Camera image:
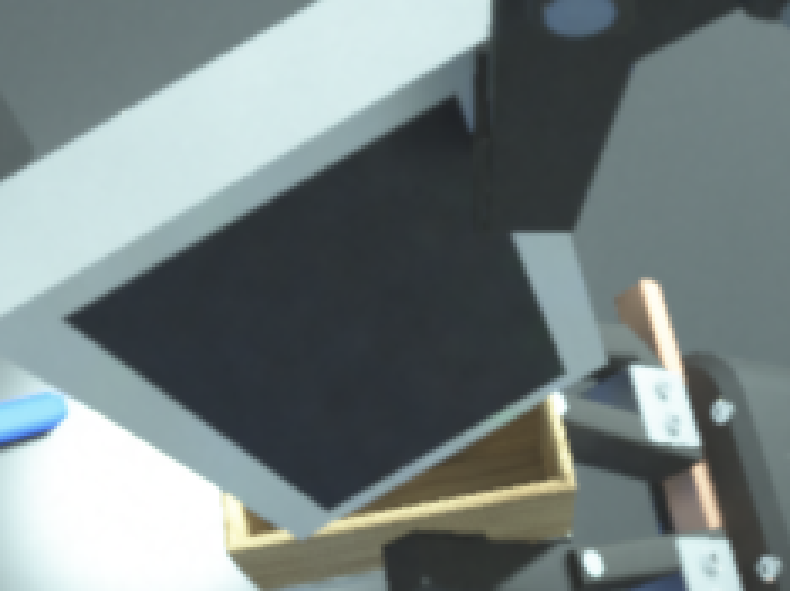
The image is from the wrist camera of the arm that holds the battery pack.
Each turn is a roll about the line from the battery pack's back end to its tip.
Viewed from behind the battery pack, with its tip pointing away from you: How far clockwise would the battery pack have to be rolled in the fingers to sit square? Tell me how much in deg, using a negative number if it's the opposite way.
27
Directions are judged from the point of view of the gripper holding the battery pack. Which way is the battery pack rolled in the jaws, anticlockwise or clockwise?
anticlockwise
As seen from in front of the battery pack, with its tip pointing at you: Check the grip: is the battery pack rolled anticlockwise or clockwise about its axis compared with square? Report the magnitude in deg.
clockwise, 27°
